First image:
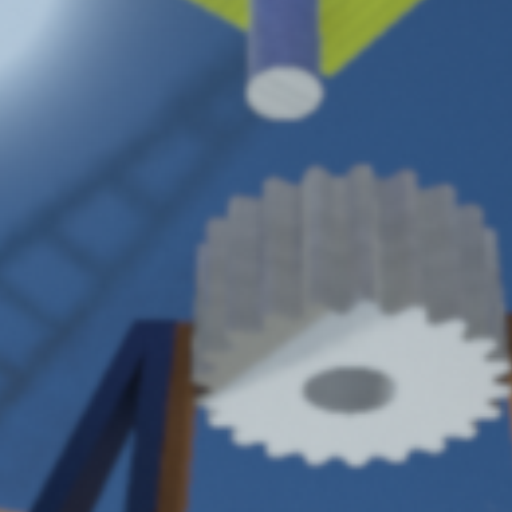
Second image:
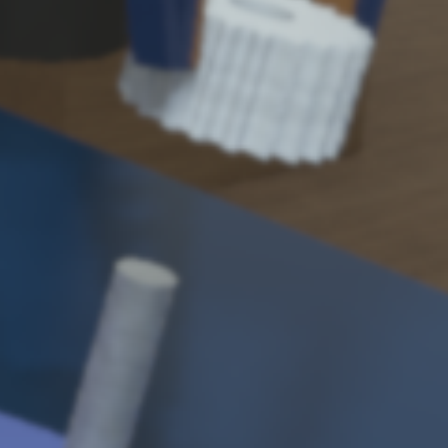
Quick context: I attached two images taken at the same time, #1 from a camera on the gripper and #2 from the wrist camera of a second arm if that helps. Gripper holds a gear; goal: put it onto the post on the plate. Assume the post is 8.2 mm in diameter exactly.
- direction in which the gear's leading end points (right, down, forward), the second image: [-0.27, 0.94, 0.20]
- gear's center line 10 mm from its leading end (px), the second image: (250, 46)
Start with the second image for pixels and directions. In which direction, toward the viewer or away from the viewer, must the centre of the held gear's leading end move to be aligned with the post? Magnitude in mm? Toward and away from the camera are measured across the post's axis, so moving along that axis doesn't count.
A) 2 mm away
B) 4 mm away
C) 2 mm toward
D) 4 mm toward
D
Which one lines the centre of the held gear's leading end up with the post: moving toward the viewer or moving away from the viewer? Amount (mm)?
4 mm toward
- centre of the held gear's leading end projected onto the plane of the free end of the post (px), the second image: (183, 272)
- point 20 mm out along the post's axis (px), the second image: (188, 131)
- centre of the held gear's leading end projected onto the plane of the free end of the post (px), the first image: (341, 98)
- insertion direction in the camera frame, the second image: [-0.27, 0.94, 0.20]
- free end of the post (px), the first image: (284, 94)
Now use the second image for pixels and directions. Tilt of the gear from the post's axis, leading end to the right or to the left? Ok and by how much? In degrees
0 degrees
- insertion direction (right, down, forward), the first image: [0.04, -0.82, 0.58]
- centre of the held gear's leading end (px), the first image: (346, 260)
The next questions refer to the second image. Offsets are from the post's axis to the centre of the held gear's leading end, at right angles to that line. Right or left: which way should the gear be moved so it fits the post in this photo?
left
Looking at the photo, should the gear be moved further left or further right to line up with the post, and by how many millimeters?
Further left, 5 mm
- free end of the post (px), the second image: (146, 272)
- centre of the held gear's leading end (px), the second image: (229, 117)
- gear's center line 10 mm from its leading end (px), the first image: (348, 343)
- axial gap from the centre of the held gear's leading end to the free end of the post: 22 mm
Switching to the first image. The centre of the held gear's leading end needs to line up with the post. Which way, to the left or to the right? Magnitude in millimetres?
6 mm left
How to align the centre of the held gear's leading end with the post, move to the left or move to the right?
left
